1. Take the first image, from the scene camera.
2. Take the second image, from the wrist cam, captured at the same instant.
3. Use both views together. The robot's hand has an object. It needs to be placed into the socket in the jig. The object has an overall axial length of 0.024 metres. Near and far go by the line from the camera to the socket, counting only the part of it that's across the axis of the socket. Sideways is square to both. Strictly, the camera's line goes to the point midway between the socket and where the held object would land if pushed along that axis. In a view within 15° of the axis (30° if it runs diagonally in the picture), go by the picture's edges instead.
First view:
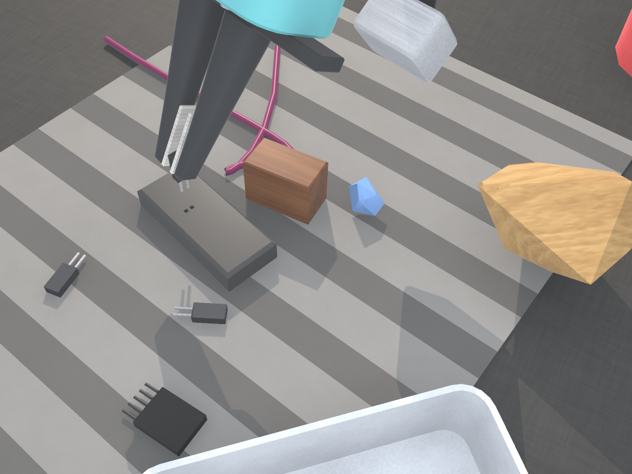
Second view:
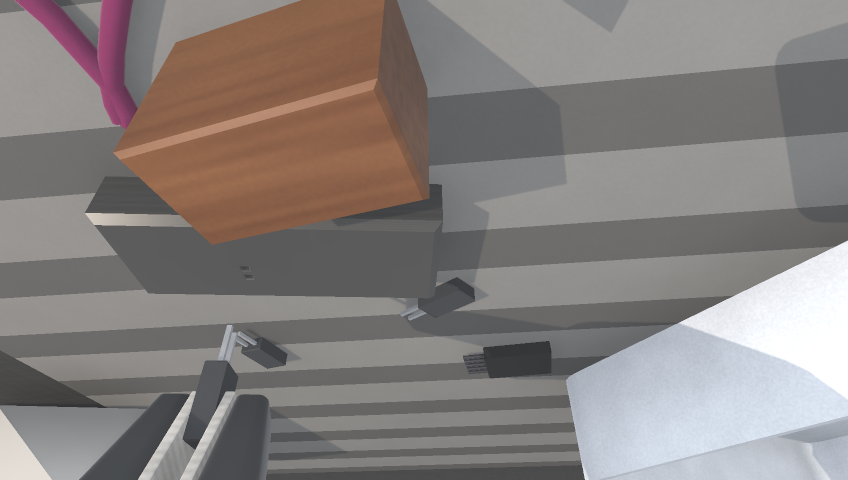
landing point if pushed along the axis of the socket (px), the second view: [247, 273]
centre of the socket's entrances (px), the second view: [247, 273]
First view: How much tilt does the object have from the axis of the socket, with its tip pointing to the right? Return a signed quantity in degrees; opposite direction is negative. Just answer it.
0
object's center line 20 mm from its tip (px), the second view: [207, 424]
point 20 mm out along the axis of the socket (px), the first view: [183, 181]
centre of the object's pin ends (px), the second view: [232, 329]
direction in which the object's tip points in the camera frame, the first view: [-0.02, 0.62, 0.79]
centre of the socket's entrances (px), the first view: [189, 209]
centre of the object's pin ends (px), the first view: [184, 189]
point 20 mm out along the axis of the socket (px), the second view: [226, 352]
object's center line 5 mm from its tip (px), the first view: [183, 182]
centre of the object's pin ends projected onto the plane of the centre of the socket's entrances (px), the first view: [188, 209]
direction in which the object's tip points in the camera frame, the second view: [0.00, -0.80, 0.61]
